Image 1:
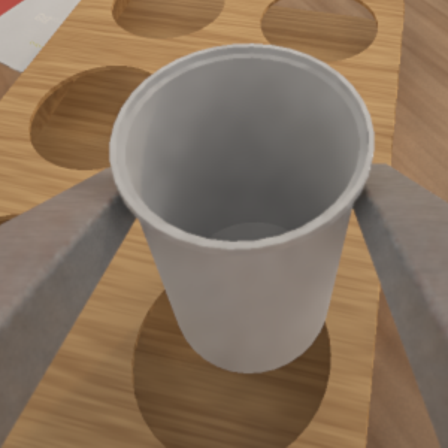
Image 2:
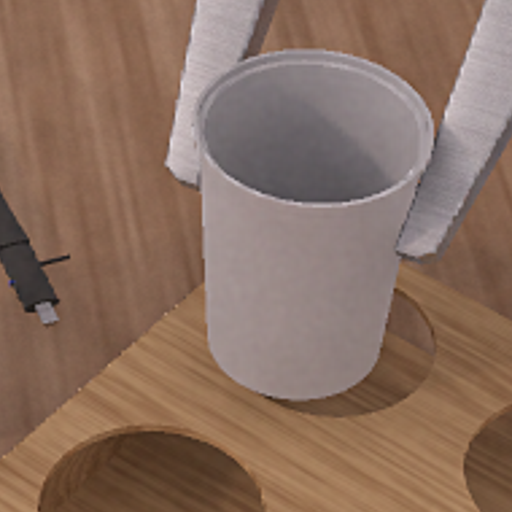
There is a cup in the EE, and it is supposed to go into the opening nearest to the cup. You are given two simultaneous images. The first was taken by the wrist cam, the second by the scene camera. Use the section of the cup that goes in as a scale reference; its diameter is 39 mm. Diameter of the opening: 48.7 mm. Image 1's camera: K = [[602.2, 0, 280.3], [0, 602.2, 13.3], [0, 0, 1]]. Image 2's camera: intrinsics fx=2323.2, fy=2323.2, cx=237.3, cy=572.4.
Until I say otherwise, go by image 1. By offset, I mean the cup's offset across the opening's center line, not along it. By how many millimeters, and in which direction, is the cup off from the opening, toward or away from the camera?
10.2 mm away from the camera
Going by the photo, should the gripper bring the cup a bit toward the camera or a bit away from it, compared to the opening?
A bit toward the camera, 10.2 mm.
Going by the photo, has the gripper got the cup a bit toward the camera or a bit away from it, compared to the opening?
A bit away from the camera, 10.2 mm.
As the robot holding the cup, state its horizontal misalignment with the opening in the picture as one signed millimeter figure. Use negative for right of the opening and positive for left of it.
-6.2 mm
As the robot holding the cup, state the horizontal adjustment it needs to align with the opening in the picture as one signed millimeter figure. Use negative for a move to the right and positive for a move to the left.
+6.2 mm
